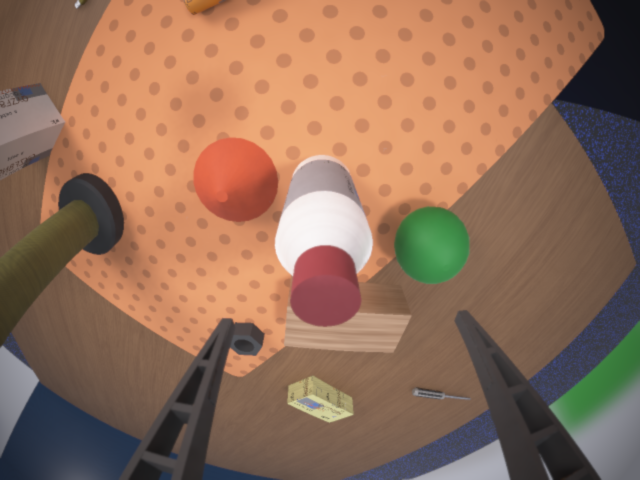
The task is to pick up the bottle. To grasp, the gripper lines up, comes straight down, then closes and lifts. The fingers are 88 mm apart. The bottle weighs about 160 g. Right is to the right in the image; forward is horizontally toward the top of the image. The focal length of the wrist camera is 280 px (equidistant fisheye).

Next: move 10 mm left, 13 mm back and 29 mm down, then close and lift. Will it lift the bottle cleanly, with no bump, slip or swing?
No

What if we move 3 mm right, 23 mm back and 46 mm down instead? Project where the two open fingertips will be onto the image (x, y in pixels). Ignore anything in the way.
(266, 291) and (421, 287)

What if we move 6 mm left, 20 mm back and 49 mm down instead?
(249, 283) and (404, 280)
